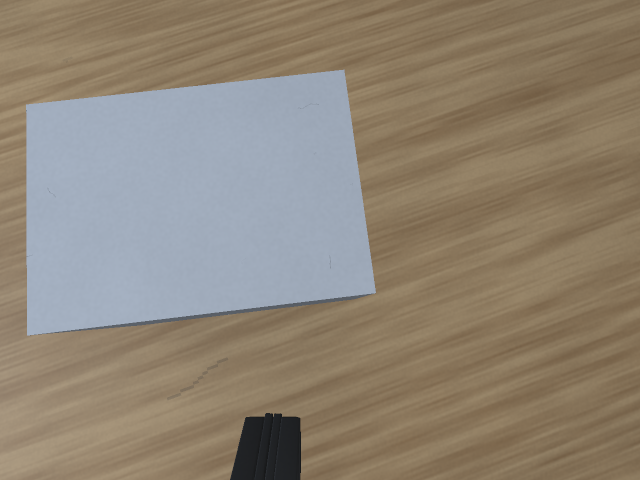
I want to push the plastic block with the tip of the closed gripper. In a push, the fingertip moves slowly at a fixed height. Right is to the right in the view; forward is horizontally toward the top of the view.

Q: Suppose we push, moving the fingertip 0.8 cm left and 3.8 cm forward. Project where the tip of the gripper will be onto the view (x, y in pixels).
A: (242, 266)

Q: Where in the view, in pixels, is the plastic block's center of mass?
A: (223, 221)

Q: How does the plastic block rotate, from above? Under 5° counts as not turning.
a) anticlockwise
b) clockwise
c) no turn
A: c

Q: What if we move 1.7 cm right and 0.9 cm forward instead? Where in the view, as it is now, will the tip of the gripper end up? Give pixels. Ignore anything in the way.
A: (349, 391)
